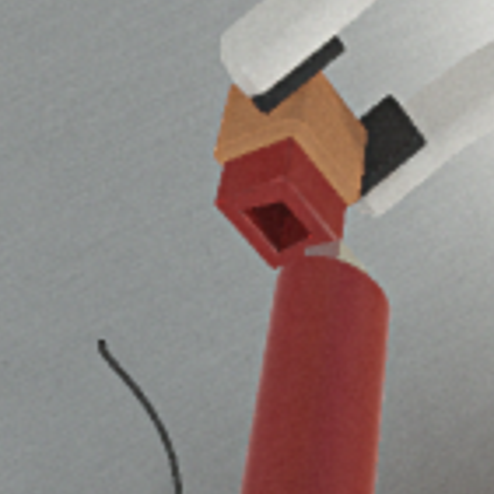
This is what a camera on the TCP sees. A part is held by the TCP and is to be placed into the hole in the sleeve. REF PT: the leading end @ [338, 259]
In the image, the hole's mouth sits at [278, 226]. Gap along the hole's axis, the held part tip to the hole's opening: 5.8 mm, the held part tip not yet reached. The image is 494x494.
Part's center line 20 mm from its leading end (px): [322, 387]
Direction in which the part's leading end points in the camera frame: [0.01, -0.67, 0.75]
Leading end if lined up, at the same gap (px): [272, 259]
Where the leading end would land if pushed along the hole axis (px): [342, 226]
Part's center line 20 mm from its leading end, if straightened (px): [322, 387]
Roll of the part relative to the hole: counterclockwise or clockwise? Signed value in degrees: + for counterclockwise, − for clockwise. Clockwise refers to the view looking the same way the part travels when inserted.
2
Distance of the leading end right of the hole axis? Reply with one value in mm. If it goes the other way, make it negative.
8.2
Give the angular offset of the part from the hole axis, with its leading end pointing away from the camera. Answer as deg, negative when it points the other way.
0
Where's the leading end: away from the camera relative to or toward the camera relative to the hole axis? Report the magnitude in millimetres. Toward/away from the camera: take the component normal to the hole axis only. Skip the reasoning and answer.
Toward, 1.6 mm
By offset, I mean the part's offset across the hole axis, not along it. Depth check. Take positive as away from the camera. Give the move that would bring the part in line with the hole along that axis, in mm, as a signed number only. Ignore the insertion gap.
+1.6
